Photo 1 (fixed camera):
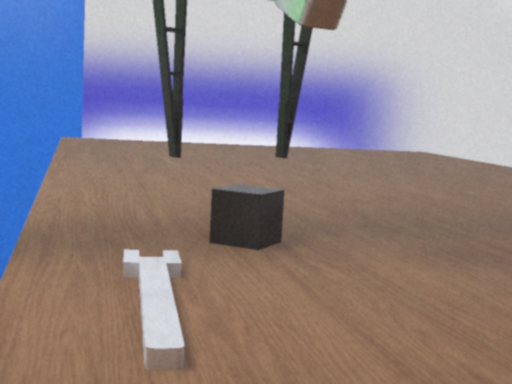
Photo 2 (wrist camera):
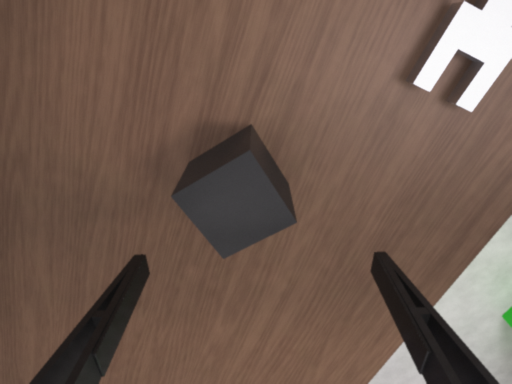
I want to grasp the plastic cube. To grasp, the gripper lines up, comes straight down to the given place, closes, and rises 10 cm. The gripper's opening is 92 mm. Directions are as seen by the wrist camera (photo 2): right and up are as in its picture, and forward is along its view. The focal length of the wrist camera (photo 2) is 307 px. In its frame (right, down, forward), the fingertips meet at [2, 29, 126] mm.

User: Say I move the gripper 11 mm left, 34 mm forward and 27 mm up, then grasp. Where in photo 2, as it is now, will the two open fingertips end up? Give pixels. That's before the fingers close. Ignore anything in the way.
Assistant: [150, 197] and [326, 194]

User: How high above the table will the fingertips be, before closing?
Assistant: 23 mm

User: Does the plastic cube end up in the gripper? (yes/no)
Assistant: yes
